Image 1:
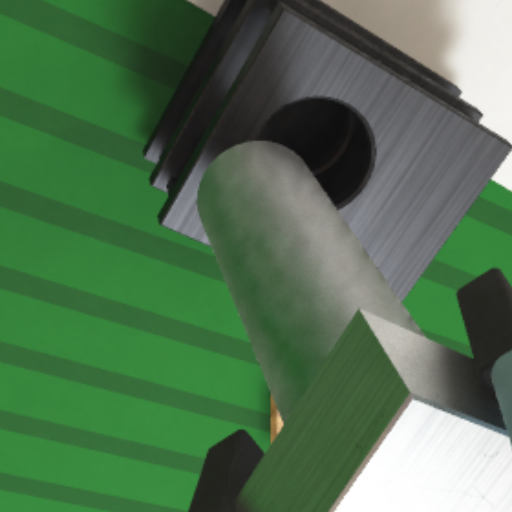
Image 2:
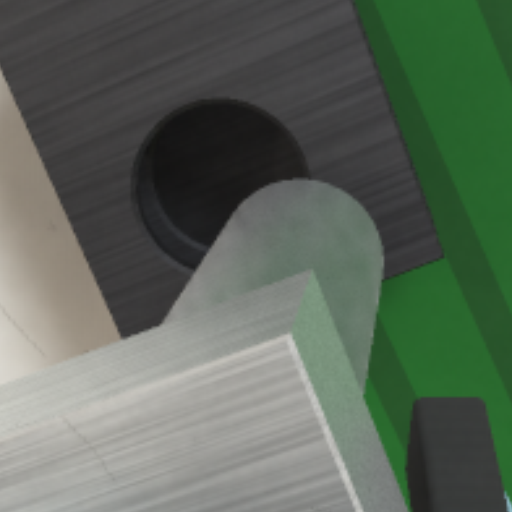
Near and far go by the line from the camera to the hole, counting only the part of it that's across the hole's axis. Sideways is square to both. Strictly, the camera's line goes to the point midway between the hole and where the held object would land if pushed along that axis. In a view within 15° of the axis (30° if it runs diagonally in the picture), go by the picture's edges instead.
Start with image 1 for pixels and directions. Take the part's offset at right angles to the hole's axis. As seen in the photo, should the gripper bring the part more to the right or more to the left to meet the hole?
It should bring it more to the right.

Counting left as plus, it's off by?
16.4 mm

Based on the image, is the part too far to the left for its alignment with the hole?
Yes

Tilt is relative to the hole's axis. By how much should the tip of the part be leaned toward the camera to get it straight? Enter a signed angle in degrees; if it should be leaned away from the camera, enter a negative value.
2.7°

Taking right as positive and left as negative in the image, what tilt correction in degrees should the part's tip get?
3.1°

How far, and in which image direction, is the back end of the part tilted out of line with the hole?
3.1° to the right

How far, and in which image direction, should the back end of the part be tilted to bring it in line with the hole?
3.1° to the left
